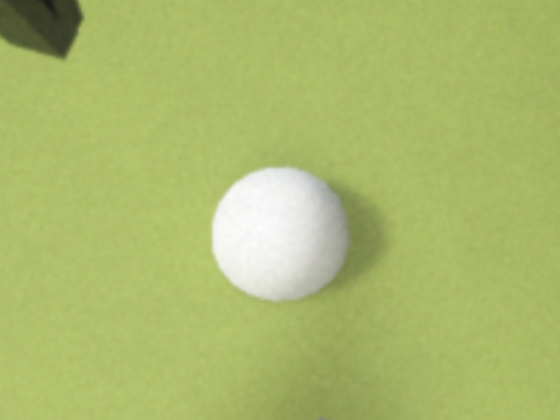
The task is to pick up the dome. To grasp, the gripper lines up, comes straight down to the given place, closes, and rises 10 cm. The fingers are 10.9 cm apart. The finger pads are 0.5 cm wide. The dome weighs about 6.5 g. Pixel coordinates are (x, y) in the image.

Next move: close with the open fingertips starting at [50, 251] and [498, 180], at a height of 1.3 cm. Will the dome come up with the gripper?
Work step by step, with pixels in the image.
Way in: clear.
The fingers overlap it by 0.5 cm from their tips.
They meet a corner or a slope.
That's too steep for friction to hold.
Answer: No
